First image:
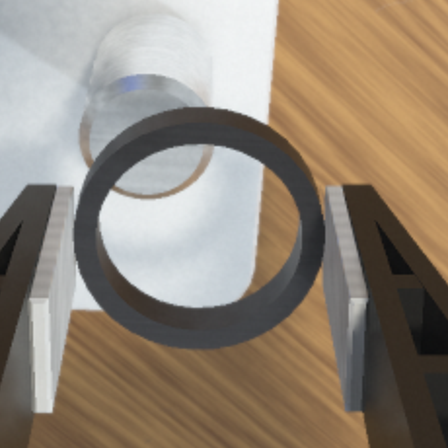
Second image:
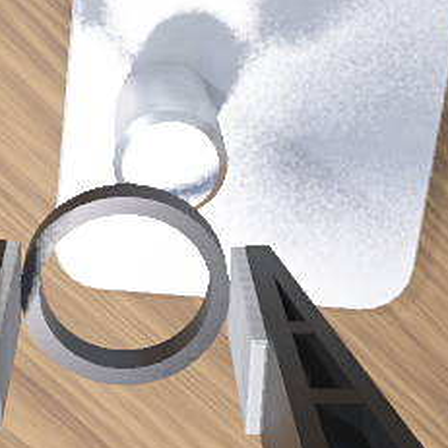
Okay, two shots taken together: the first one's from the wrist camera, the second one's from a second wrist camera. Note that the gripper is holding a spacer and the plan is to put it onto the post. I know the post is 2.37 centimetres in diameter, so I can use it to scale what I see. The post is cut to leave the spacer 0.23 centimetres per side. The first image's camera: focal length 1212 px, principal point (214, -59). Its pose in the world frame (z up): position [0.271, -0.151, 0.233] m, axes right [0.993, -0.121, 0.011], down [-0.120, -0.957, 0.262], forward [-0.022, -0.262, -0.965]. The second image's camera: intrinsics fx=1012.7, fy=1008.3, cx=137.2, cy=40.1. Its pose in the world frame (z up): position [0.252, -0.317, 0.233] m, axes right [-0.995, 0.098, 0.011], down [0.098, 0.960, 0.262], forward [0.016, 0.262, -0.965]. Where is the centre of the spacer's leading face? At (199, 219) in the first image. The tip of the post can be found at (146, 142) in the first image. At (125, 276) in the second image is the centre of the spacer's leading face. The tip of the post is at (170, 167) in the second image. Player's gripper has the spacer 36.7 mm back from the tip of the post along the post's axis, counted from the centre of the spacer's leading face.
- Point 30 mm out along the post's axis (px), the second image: (178, 233)
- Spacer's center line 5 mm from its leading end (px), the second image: (125, 291)
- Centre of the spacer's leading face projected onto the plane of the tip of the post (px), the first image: (199, 115)
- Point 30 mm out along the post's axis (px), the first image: (137, 228)
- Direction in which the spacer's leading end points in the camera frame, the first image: [-0.01, -0.26, 0.96]
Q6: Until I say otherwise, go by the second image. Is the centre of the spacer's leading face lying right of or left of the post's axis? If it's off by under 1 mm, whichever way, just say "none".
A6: Left
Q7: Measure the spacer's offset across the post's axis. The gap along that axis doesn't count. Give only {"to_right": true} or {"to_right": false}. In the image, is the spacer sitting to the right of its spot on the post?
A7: {"to_right": false}
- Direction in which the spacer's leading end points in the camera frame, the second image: [-0.01, -0.26, 0.96]
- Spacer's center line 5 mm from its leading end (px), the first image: (199, 236)
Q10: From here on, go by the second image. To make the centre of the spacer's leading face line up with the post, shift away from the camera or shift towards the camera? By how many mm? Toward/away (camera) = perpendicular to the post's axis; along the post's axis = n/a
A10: Towards, 4.3 mm
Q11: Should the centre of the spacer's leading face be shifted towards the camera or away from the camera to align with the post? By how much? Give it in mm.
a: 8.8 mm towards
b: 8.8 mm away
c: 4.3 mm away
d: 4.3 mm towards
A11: d
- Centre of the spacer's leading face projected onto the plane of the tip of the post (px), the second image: (125, 189)
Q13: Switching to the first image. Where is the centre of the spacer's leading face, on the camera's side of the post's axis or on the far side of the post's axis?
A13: Camera's side
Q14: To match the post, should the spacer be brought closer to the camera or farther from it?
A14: Farther
